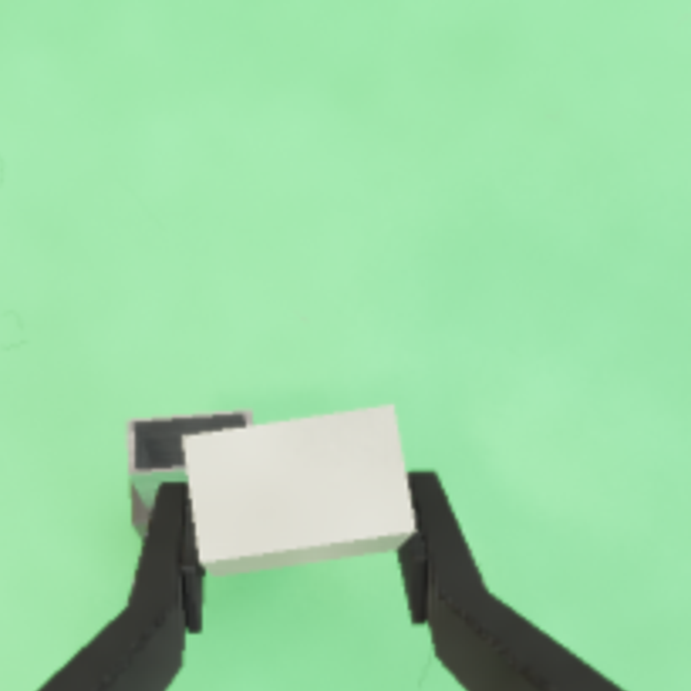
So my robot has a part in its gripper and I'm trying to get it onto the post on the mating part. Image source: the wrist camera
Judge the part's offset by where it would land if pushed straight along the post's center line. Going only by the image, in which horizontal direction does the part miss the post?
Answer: Rightward
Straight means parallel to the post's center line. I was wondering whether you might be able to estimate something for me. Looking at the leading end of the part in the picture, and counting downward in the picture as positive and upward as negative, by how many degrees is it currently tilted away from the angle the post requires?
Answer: -6°
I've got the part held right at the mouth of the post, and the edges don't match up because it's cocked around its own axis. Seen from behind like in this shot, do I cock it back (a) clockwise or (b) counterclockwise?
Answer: a
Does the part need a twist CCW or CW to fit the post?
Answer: It needs a 4° twist CW.
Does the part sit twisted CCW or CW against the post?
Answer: It sits twisted 4° CCW.
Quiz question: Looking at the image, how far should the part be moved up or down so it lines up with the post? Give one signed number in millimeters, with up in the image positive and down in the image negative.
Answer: +11 mm
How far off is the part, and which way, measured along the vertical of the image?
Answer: 11 mm toward the bottom
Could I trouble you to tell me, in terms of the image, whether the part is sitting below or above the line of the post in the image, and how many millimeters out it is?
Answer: Below, 11 mm
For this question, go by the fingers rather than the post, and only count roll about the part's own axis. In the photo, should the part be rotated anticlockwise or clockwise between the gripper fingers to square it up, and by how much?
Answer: It should be rotated 6° clockwise between the fingers.
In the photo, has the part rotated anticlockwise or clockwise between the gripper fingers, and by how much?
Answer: It has rotated 6° anticlockwise between the fingers.
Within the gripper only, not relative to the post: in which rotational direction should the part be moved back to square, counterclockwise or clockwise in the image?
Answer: Clockwise
